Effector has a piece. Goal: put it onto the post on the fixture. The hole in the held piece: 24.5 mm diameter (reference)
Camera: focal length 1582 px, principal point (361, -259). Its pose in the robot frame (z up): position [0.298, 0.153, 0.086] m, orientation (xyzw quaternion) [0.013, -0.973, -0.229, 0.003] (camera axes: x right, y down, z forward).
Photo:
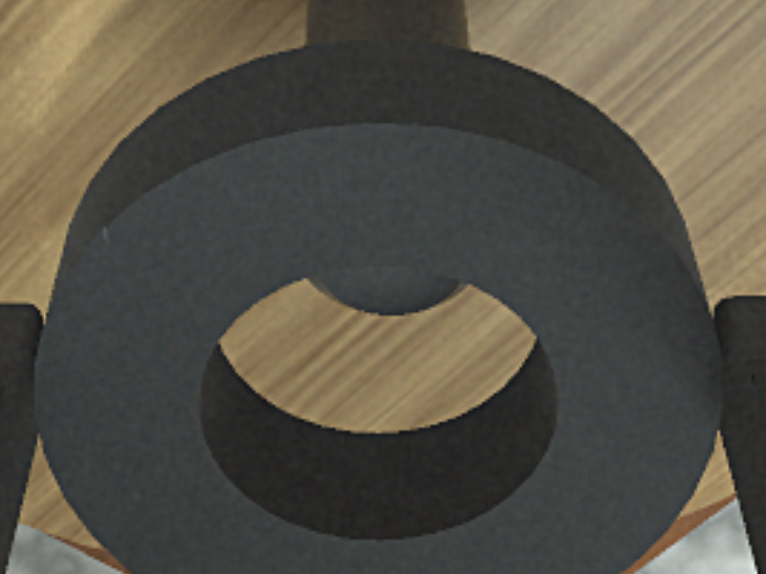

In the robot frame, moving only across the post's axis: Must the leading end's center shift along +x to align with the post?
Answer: no

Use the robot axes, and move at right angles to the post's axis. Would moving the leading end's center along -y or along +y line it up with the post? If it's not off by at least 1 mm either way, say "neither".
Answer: -y

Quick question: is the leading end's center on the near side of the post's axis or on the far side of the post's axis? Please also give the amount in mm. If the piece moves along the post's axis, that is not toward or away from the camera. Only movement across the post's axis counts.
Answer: far side, 1.6 mm

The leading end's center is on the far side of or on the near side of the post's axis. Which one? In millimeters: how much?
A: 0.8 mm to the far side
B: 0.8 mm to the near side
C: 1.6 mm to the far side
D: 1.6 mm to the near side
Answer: C

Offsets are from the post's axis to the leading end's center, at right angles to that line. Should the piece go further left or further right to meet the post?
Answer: right

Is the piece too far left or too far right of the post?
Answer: left

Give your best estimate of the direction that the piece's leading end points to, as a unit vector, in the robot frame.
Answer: [0.00, 0.07, -1.00]

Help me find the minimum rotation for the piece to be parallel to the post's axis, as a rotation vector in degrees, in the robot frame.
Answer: [-4, 0, 0]

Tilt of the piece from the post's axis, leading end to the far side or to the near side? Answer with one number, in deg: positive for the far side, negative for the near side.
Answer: 4
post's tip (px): (391, 260)
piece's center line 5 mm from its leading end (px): (377, 357)
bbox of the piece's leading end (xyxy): [59, 37, 693, 538]
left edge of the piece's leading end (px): (60, 312)
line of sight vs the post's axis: 45°
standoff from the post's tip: 3.1 mm
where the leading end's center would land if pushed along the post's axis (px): (376, 275)
